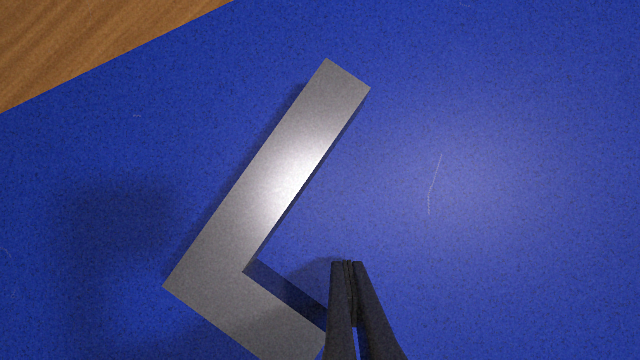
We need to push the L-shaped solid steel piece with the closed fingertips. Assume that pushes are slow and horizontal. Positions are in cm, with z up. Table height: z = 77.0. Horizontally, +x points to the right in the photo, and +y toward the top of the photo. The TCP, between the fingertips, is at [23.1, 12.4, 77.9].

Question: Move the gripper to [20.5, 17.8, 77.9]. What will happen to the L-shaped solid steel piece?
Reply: It slides, and turns counterclockwise by about 25° (seen from above).

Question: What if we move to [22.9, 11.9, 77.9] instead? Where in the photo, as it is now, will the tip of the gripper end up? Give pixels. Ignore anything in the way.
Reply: [341, 284]
